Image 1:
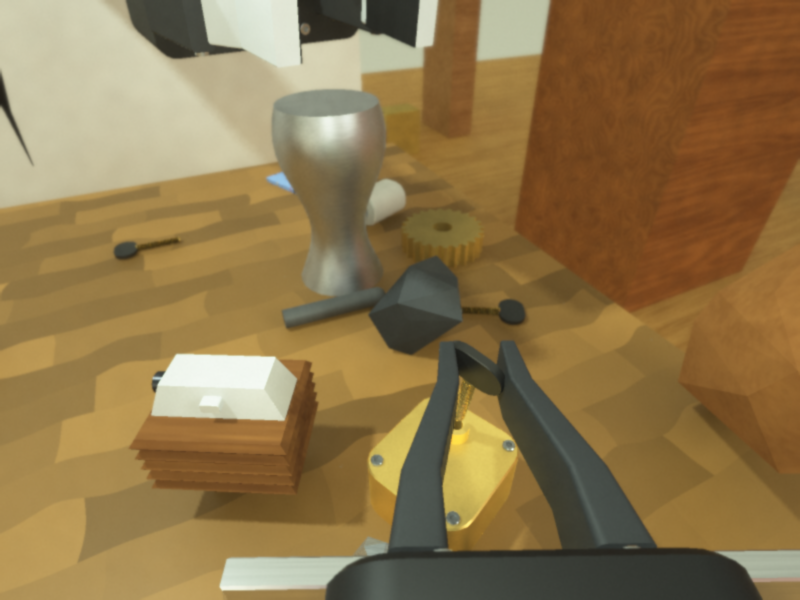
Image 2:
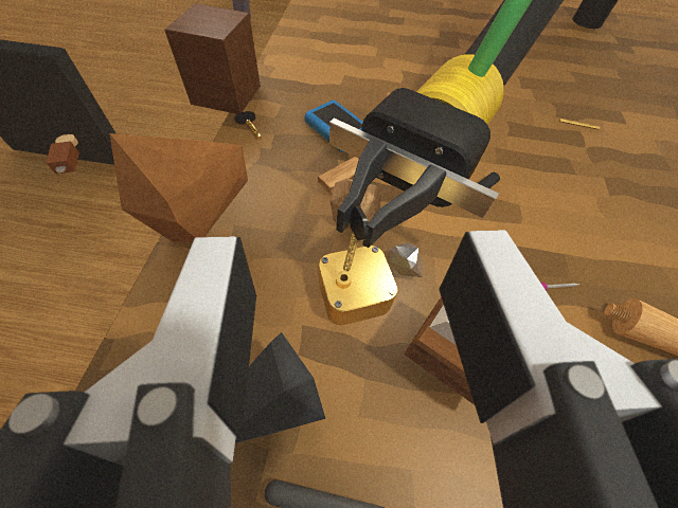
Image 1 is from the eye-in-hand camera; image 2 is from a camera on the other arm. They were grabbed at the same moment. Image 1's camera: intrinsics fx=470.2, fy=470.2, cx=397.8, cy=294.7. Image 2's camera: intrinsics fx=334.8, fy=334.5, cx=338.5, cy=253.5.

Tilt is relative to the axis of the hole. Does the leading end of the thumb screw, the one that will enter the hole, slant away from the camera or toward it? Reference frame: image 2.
toward

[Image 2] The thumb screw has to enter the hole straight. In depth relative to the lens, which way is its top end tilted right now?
Away from the lens

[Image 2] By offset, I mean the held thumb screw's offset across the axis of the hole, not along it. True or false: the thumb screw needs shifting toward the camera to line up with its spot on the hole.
True

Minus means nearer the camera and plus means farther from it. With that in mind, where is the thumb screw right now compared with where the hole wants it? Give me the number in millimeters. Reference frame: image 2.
+2.0 mm

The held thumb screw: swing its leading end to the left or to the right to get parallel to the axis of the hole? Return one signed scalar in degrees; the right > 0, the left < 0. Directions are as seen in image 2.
6
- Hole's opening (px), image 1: [456, 424]
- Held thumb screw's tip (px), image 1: [458, 415]
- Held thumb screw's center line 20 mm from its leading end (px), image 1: [466, 392]
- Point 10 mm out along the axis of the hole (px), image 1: [458, 407]
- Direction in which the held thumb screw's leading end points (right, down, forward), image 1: [-0.03, 0.60, 0.80]
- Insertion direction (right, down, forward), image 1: [0.01, 0.80, 0.60]
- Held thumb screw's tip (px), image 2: [346, 269]
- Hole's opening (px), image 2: [344, 277]
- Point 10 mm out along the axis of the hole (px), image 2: [344, 270]
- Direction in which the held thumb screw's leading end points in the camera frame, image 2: [-0.17, 0.73, 0.66]
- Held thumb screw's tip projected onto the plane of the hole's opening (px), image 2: [345, 275]
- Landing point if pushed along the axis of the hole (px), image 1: [457, 428]
